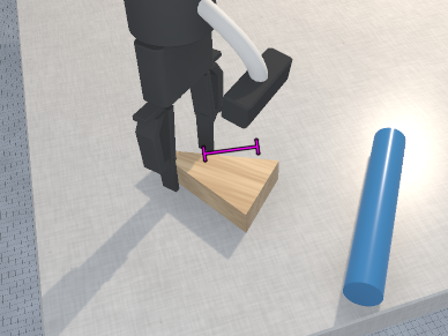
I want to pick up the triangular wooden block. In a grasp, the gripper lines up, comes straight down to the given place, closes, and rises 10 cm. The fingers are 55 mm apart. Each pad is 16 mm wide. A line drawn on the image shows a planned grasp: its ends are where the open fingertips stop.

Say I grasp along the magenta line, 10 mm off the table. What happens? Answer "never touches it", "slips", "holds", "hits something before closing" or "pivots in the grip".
never touches it
